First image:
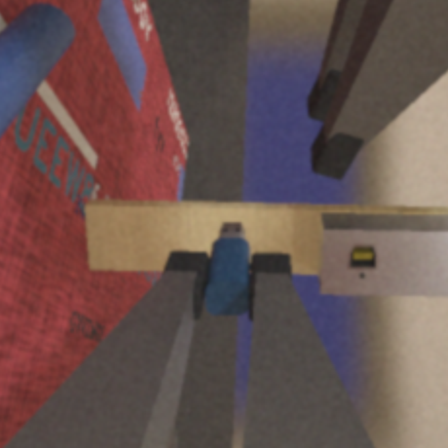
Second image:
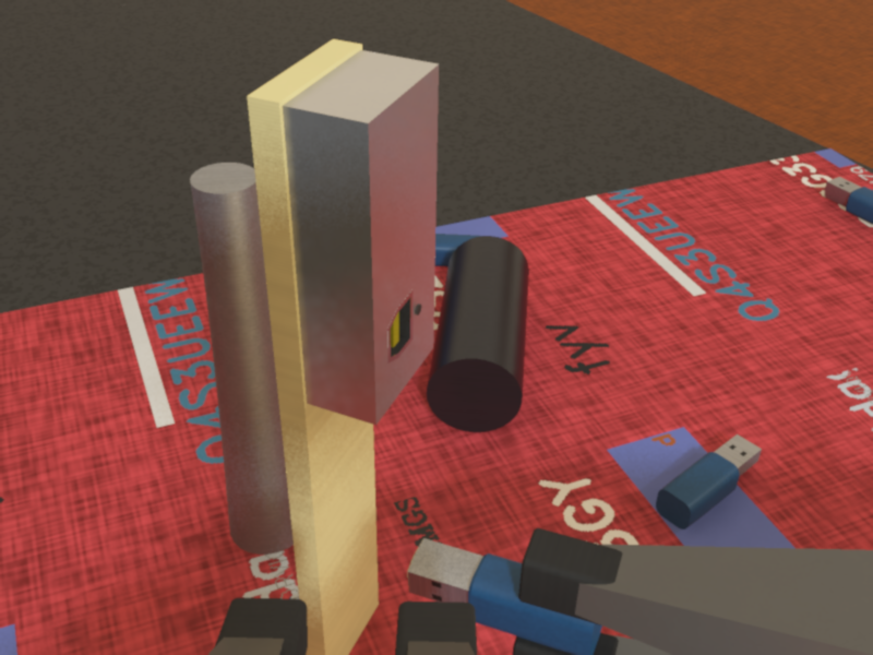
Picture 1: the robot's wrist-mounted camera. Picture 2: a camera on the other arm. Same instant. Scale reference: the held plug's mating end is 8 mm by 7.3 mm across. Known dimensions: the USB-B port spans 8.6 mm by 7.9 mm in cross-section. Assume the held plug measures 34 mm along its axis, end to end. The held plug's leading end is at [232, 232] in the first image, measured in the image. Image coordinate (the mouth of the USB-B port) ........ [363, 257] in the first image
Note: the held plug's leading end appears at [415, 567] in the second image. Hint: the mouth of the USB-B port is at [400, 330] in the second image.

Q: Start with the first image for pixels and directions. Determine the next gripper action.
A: Swing the held plug's tail end 3 degrees to the left, pivoting on its leading end. Move the held plug 40.9 mm to the right and 17.0 mm away from the viewer. Then guide it straight in.
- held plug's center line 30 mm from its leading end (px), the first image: [228, 289]
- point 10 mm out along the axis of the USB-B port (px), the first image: [368, 273]
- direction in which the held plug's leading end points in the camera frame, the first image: [-0.04, -0.25, 0.97]
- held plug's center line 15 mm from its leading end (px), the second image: [493, 591]
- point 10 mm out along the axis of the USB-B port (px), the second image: [455, 345]
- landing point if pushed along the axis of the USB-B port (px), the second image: [372, 551]
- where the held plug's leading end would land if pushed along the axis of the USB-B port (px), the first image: [234, 220]
